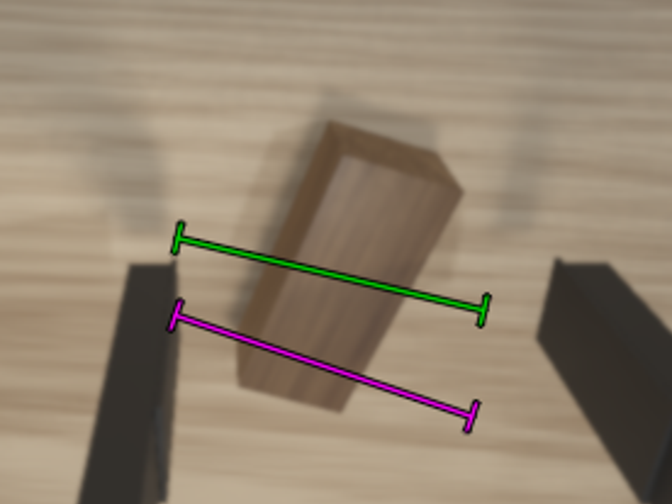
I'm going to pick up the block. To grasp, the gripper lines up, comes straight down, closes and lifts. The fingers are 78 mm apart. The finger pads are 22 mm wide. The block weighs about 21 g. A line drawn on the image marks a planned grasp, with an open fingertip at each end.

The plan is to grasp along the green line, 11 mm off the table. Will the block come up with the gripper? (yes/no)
yes
